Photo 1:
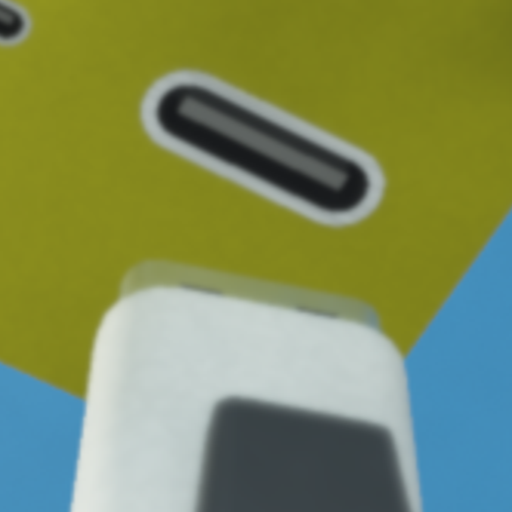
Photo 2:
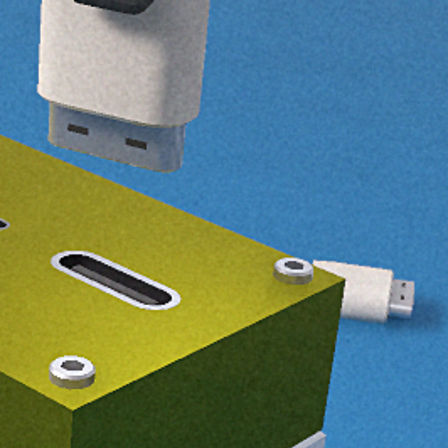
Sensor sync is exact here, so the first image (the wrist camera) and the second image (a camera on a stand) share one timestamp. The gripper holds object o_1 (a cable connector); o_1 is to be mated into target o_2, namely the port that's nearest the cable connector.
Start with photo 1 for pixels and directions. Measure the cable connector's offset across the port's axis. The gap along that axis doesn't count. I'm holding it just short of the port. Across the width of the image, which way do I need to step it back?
To the right.

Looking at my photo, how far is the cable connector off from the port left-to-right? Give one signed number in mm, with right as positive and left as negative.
-0.9 mm

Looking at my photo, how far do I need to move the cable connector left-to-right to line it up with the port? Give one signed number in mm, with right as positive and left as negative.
+0.9 mm

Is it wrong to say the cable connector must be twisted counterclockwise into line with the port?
Yes

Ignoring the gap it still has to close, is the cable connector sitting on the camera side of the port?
No

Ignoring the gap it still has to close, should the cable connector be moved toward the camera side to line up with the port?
Yes
